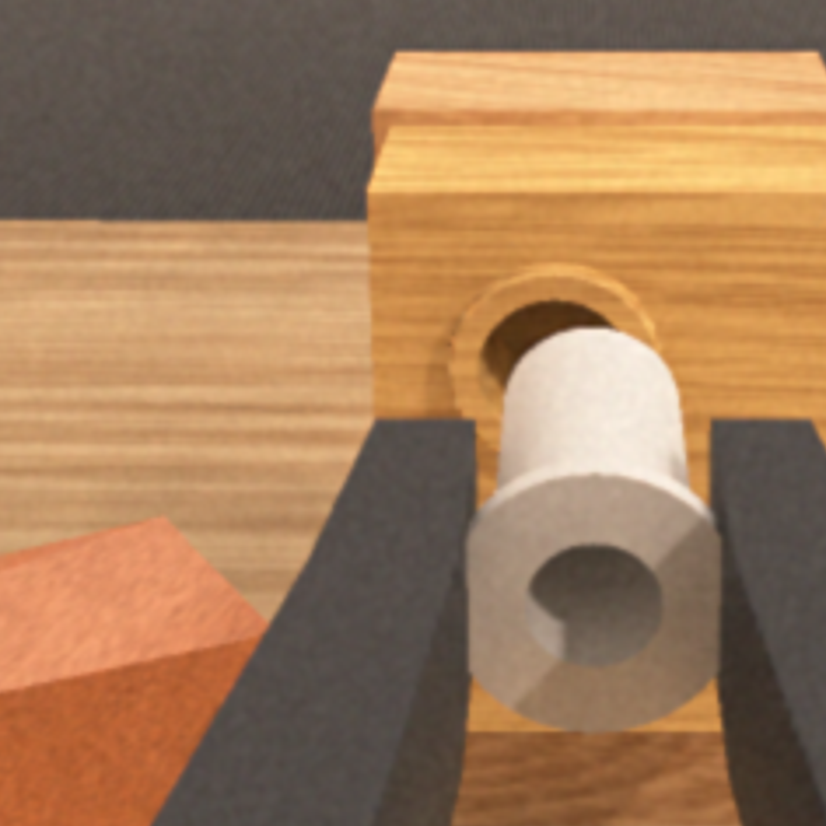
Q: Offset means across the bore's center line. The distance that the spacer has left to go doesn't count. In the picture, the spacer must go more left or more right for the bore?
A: More left
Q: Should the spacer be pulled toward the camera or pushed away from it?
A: pushed
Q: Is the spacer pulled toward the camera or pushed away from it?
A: pulled
